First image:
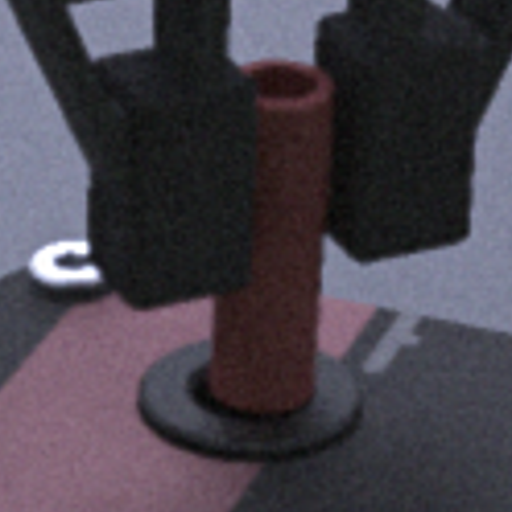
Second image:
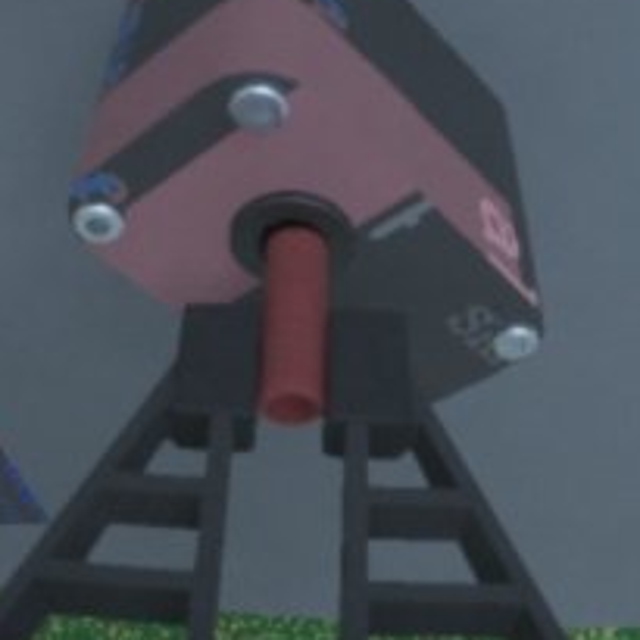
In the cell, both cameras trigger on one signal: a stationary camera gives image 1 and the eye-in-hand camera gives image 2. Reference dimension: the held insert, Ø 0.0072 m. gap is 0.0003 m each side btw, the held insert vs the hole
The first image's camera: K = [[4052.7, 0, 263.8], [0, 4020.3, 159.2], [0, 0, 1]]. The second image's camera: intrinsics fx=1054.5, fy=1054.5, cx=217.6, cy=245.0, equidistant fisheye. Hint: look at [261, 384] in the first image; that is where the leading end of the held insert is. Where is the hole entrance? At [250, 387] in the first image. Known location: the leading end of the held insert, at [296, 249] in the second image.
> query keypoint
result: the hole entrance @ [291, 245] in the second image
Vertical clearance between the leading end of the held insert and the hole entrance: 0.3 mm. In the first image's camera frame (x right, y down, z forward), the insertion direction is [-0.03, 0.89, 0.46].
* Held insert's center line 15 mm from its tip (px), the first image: [273, 194]
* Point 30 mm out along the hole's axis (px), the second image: [279, 451]
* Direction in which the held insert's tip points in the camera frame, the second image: [0.07, -0.73, 0.68]
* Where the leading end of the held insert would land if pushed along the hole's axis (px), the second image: [296, 248]
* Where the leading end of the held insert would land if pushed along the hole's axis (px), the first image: [261, 387]
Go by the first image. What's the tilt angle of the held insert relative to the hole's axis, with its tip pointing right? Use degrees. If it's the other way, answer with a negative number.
-1.5
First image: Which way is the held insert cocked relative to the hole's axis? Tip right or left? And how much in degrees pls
1.5 deg left
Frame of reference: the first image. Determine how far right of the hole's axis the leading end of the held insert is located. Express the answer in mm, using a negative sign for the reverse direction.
0.7
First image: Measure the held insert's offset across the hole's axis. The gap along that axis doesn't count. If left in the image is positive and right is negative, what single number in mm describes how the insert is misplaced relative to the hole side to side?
-0.7 mm
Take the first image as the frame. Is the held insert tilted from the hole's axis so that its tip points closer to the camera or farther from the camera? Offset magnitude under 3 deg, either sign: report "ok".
ok
